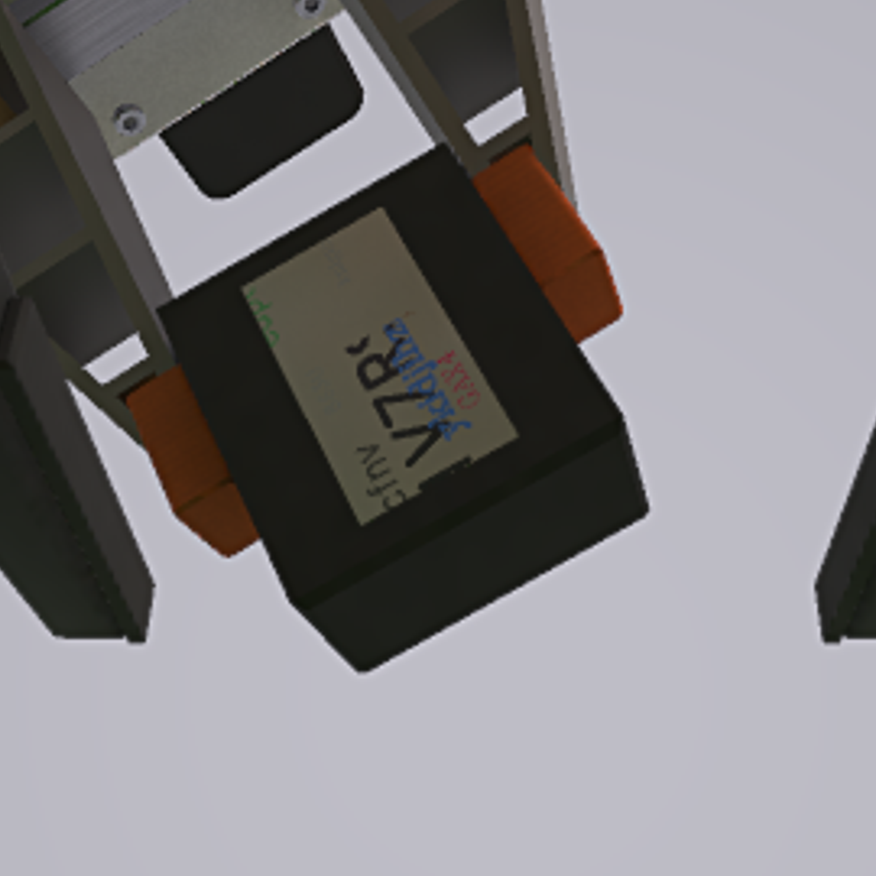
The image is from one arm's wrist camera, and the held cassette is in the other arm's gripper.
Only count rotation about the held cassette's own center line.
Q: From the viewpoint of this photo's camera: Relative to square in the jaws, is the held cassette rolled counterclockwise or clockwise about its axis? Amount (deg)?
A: clockwise, 3.1°

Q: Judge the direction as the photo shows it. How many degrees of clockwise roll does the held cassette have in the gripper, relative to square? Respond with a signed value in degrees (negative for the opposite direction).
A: 3.1

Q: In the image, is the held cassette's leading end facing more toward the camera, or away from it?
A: toward

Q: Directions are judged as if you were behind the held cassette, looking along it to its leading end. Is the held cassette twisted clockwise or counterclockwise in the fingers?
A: counterclockwise

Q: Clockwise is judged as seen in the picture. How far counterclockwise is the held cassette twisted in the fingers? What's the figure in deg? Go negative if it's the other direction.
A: -3.1
